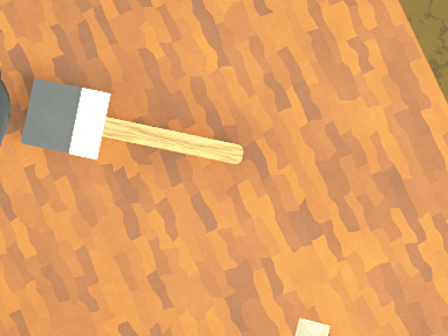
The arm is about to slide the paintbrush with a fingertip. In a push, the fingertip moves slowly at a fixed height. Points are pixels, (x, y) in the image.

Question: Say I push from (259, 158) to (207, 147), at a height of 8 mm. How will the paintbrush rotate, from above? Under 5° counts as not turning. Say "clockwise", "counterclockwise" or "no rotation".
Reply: no rotation
